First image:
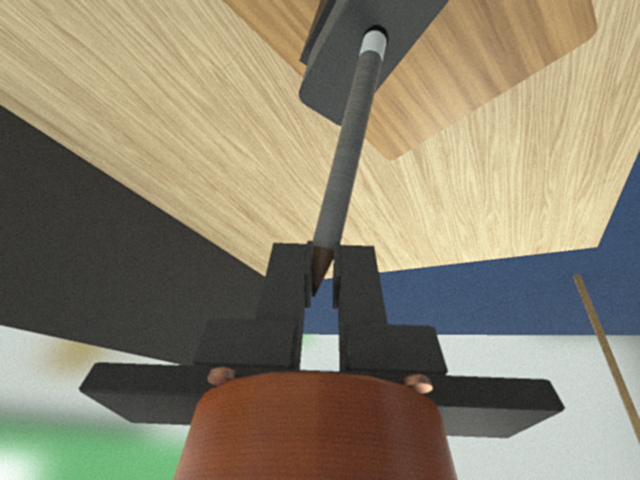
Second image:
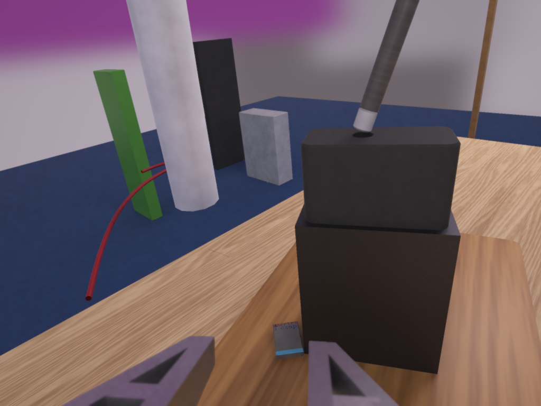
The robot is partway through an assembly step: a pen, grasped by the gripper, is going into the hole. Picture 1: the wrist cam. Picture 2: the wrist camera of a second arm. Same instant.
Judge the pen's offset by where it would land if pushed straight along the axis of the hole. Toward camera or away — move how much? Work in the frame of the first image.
0.8 mm away from the camera.
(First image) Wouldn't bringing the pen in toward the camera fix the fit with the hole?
No
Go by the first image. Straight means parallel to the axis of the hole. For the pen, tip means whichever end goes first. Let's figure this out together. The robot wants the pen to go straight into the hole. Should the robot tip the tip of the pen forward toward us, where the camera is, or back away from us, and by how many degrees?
Back away from us, 17 degrees.
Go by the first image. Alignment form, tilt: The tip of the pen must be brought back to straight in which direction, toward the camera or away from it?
The tip must be brought back 17° away from the camera.
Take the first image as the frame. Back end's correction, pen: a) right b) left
a
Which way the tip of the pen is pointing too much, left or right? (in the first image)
It points too much to the right.
